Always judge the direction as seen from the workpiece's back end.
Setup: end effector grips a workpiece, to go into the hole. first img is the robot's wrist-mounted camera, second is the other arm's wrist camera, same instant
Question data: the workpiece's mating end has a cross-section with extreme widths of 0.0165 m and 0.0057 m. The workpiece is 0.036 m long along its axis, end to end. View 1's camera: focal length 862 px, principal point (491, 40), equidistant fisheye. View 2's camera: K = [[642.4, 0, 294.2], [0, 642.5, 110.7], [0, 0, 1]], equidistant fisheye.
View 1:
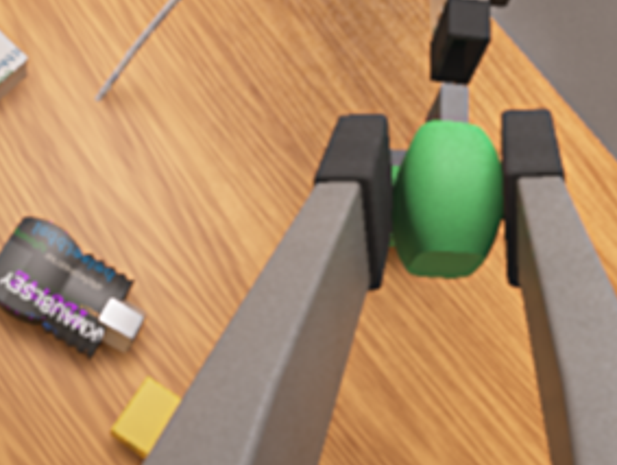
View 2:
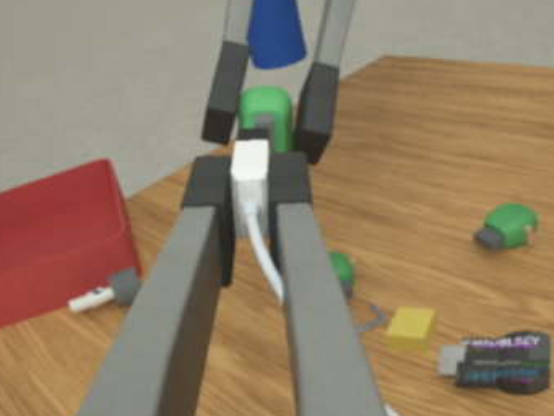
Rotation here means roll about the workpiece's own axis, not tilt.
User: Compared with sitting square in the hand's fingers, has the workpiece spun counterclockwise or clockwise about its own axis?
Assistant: clockwise

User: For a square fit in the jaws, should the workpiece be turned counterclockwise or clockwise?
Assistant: counterclockwise
